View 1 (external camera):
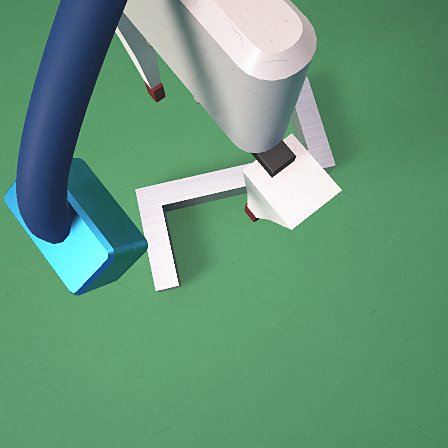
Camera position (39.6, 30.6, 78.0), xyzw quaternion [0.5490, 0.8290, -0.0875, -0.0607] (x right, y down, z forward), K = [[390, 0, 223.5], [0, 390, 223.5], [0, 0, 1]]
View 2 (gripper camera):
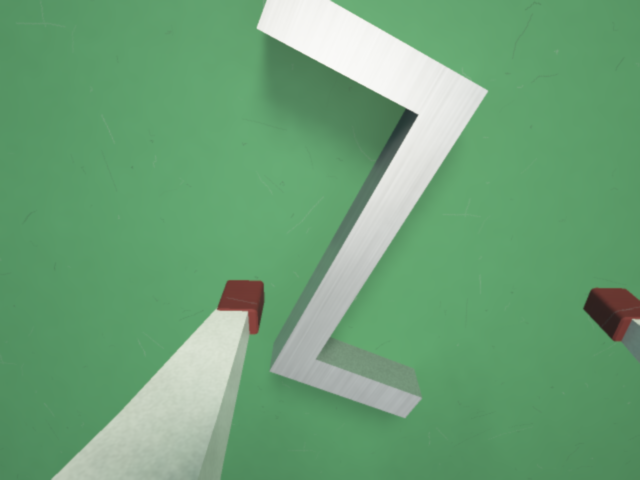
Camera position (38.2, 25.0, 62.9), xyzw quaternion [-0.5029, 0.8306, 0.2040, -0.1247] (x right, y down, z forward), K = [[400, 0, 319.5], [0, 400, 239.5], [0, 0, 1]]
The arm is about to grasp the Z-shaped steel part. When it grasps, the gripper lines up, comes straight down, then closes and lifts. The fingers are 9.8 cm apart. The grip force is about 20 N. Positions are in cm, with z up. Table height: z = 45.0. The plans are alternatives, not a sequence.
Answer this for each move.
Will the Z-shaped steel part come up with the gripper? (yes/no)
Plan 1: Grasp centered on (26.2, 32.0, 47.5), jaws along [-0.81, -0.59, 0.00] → no
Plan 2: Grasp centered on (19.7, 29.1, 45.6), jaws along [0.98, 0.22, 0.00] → no
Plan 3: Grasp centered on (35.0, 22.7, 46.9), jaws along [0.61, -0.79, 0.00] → no
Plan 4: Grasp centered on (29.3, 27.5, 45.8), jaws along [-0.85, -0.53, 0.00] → yes
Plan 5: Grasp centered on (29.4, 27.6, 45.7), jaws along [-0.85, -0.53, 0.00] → yes
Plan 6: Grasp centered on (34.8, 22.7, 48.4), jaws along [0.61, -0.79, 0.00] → no
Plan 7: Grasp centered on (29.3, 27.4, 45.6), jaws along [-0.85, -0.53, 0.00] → yes
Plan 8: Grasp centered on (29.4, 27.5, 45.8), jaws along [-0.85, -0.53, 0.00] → yes
